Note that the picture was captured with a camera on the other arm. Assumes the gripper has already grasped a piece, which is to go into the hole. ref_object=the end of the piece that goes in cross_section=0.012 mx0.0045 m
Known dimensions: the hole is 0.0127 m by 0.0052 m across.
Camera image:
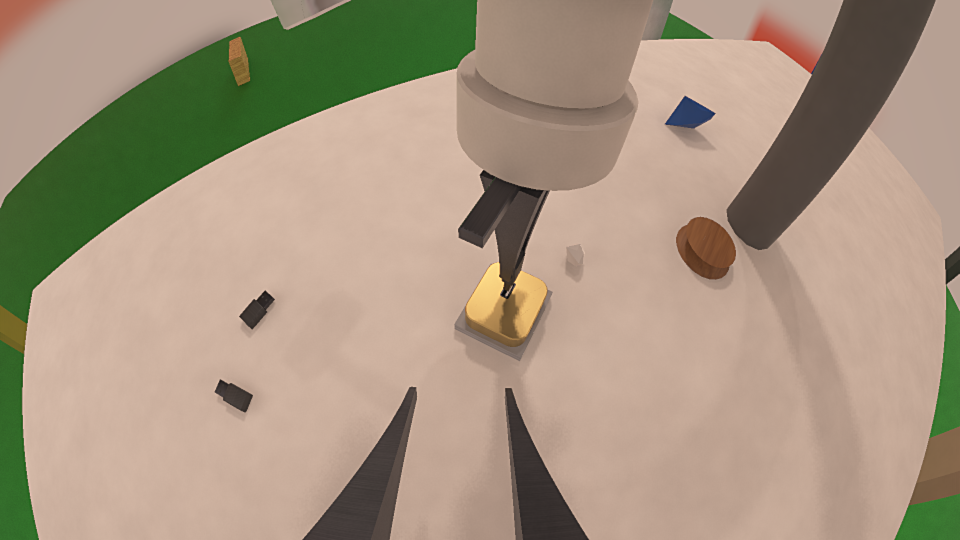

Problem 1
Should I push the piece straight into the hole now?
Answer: Yes. It's lined up and straight, so push it straight in.

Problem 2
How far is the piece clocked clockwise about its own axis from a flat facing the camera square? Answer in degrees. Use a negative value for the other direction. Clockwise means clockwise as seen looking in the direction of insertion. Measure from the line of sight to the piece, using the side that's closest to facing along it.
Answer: 14
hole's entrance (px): (507, 289)
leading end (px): (509, 283)
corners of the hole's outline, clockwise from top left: (508, 281), (515, 284), (507, 298), (500, 295)
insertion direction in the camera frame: [-0.04, 0.51, 0.86]
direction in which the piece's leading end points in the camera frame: [-0.04, 0.51, 0.86]
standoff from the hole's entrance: 9 mm
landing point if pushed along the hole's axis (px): (508, 289)
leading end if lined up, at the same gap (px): (509, 283)
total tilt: 0 degrees
